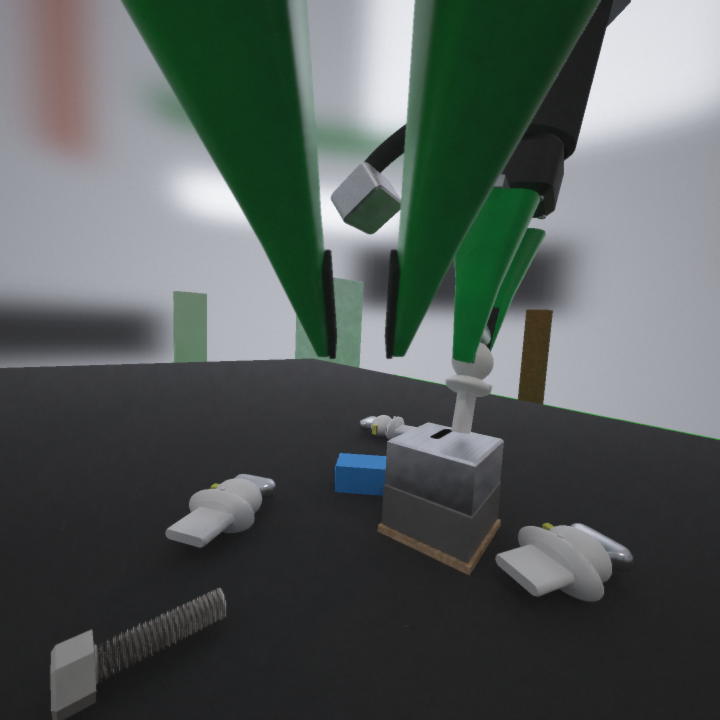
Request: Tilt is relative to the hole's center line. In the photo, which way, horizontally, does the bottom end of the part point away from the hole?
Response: Left

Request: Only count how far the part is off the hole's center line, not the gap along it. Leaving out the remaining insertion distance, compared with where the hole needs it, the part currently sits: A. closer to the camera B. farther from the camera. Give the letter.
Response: A

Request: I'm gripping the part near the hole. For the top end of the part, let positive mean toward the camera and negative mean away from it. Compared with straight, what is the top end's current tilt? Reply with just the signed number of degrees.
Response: -15

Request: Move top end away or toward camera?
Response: toward

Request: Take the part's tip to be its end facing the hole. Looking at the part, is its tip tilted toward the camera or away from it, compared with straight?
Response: toward

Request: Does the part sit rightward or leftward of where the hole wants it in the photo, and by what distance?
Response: Rightward, 12 mm

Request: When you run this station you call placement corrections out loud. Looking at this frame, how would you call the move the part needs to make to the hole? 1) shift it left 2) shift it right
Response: 1

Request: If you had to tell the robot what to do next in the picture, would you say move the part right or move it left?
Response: I'd say move it left.
